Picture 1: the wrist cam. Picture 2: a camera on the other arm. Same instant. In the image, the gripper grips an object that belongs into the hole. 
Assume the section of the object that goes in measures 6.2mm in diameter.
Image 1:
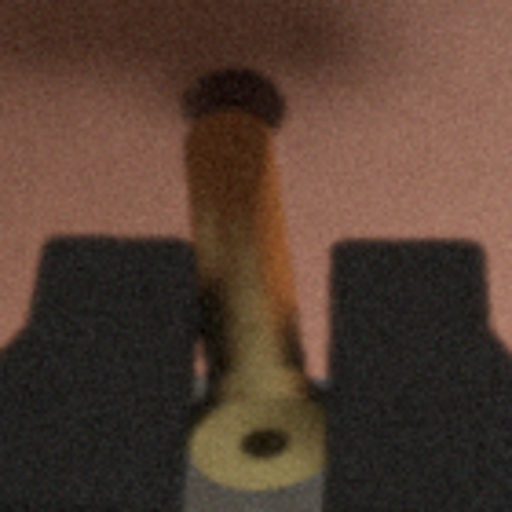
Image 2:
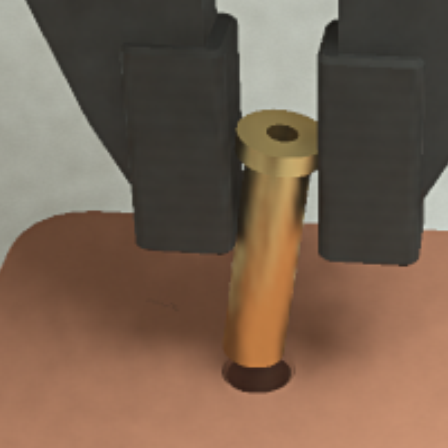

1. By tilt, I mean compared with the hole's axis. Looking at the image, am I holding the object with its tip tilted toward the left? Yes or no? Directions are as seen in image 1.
Yes
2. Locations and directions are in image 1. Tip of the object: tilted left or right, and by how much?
Left by 8°
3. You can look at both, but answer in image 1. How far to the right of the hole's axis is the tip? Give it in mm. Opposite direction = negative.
0
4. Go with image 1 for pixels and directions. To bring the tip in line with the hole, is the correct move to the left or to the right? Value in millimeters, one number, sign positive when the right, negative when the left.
0
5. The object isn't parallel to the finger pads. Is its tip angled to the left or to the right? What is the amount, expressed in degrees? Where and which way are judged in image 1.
left, 8 degrees
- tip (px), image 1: [228, 145]
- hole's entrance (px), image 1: [236, 109]
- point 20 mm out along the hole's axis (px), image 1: [217, 329]
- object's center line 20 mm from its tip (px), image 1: [256, 376]
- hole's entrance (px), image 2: [258, 370]
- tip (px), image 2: [253, 348]
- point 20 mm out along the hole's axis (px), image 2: [252, 201]
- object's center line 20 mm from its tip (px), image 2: [276, 179]
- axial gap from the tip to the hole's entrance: 3 mm
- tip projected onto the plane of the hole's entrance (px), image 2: [254, 373]
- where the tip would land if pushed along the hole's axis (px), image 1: [231, 114]
